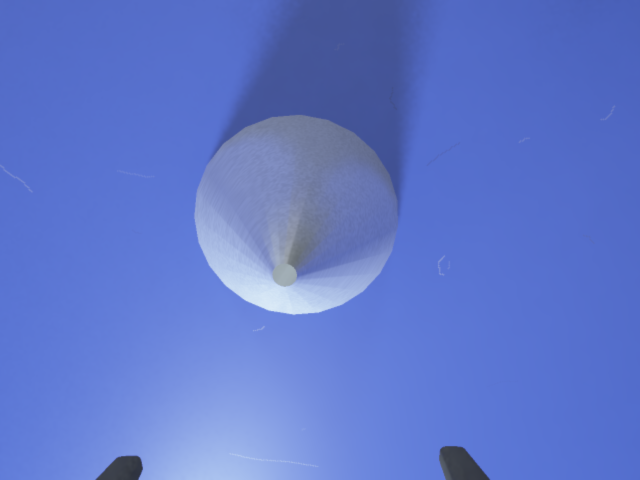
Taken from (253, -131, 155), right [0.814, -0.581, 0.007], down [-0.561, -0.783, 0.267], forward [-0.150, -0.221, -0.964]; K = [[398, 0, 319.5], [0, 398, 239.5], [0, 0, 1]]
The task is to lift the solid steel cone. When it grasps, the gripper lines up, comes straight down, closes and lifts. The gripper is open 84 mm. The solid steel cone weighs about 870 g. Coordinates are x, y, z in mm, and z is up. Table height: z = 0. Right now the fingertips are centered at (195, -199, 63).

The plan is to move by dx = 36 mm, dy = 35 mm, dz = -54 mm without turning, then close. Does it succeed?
No

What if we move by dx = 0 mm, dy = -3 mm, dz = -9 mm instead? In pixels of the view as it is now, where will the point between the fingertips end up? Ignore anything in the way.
(299, 443)

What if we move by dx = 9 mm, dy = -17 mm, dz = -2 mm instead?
(351, 477)
